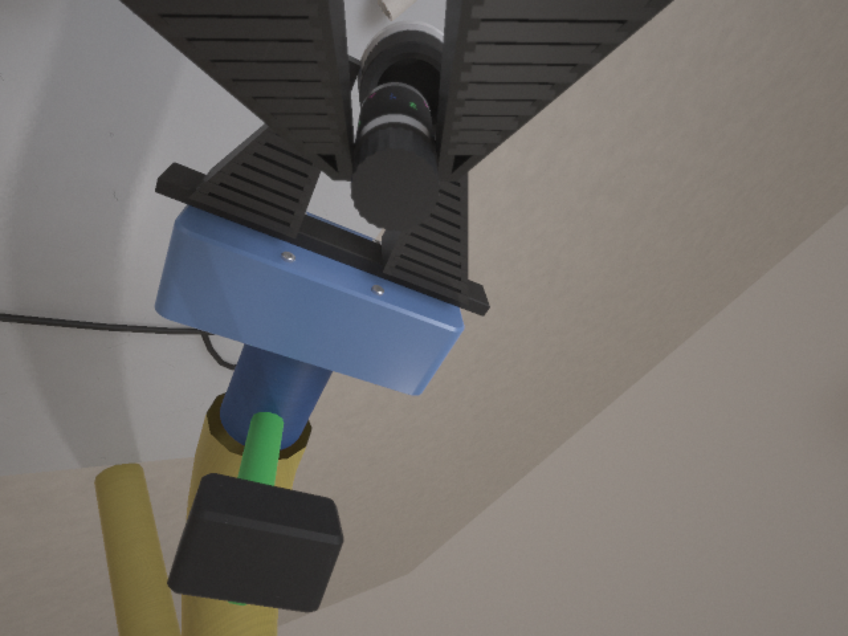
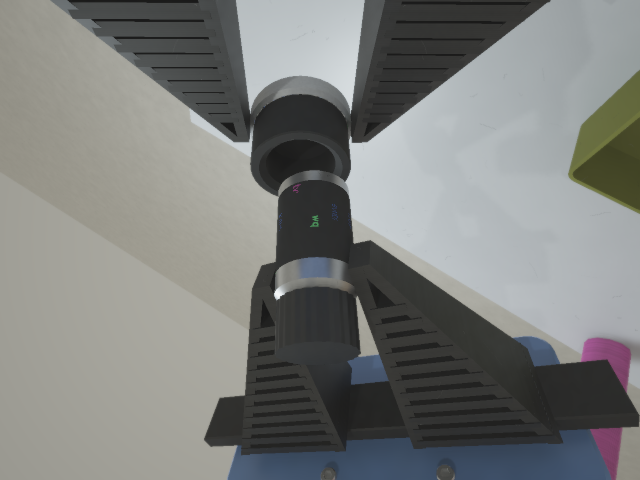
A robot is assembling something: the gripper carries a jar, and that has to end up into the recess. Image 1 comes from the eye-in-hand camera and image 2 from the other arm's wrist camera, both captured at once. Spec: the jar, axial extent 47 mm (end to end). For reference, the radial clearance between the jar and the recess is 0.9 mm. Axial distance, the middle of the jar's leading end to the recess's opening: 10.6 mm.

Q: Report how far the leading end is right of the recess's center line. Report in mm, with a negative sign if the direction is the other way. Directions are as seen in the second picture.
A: 4
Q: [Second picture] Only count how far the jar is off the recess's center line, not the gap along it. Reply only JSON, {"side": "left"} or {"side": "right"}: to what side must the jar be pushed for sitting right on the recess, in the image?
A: {"side": "left"}
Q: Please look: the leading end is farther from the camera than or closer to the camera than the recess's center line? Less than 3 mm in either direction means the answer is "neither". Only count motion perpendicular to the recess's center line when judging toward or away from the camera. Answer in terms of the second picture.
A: closer
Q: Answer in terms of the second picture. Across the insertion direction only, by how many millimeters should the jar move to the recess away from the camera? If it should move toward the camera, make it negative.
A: +4 mm
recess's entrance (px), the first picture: [411, 99]
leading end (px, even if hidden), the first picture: [395, 117]
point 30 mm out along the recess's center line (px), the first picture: [414, 136]
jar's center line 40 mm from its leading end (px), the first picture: [395, 177]
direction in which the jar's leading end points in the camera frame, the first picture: [-0.02, -0.64, 0.77]
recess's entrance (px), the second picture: [300, 170]
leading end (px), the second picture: [313, 189]
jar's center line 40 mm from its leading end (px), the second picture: [316, 323]
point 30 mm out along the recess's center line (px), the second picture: [300, 254]
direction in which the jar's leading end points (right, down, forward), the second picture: [-0.01, -0.85, 0.53]
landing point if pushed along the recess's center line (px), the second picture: [312, 161]
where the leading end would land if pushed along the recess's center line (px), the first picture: [395, 106]
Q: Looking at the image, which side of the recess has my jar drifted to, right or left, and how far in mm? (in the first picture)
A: Left, 5 mm
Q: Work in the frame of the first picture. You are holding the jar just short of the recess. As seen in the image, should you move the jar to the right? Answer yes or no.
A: Yes
